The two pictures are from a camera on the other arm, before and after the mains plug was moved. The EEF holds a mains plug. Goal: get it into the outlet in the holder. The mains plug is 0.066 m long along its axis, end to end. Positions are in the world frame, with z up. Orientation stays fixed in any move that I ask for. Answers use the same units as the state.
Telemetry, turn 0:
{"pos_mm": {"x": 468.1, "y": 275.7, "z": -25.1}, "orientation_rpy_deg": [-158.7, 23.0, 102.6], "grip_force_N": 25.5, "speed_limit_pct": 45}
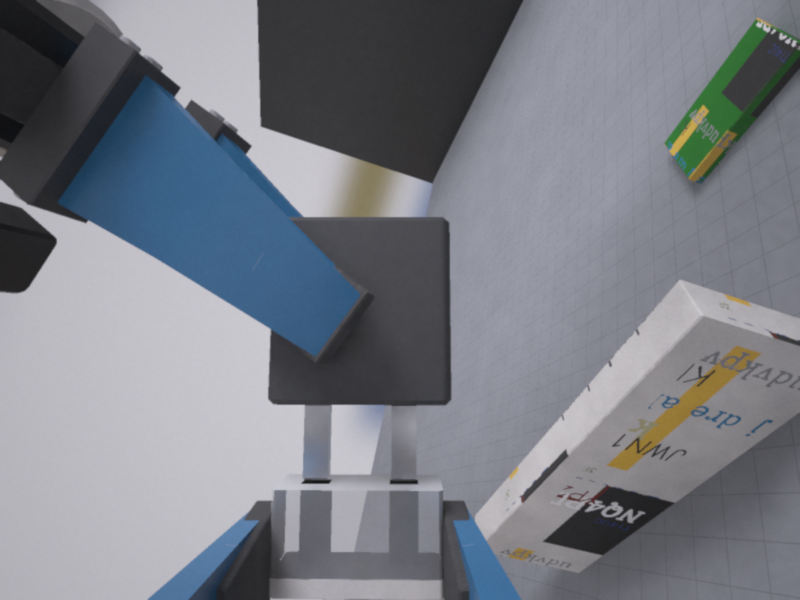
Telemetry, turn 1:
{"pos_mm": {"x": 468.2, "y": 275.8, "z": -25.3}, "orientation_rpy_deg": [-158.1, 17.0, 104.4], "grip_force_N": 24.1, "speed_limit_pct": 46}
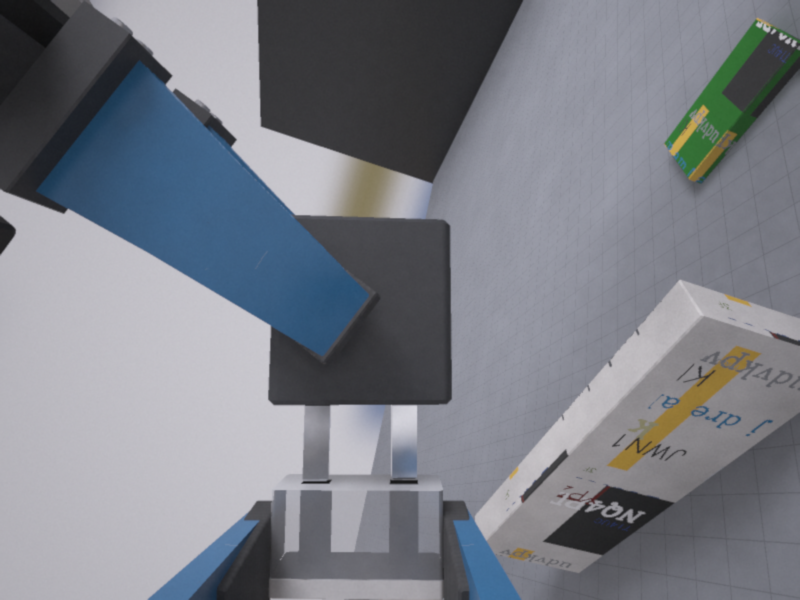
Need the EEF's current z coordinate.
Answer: -25.3
